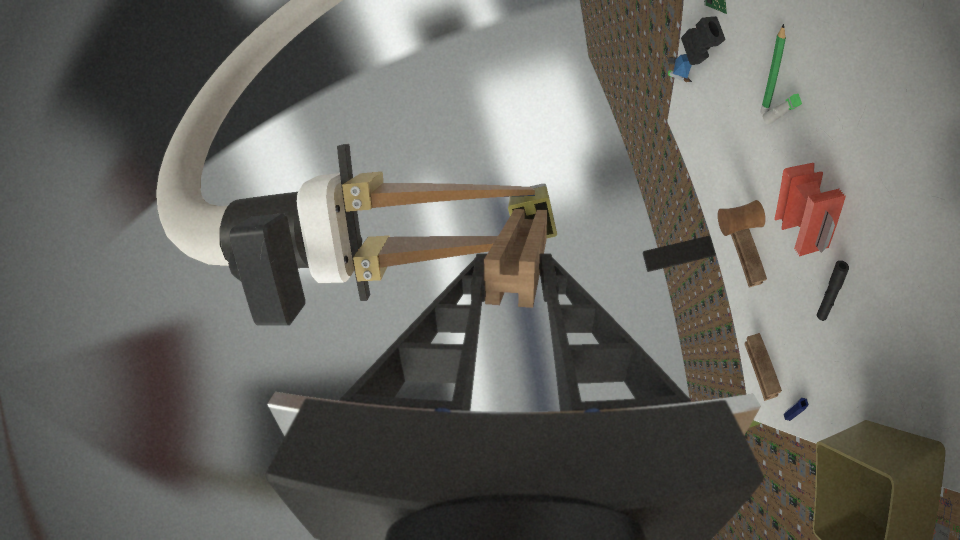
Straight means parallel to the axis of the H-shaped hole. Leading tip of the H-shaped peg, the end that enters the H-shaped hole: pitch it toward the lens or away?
Toward the lens
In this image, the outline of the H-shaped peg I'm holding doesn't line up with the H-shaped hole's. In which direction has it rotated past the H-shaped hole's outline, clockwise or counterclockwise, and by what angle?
Clockwise, 14°.
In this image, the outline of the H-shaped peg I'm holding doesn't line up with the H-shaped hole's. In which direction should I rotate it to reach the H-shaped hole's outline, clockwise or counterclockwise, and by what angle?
Counterclockwise, 14°.
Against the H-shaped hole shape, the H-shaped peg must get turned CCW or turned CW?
CCW
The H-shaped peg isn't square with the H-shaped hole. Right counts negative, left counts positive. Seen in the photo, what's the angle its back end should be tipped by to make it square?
-6°
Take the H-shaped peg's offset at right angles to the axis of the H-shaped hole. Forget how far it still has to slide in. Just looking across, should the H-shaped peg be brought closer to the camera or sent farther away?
closer
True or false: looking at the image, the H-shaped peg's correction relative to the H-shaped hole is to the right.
True
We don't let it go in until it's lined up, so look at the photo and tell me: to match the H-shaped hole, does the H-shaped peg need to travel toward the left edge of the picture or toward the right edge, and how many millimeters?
Toward the right edge, 2 mm
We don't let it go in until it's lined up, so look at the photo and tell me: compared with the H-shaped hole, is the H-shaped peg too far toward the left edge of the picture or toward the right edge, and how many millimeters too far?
Toward the left edge, 2 mm
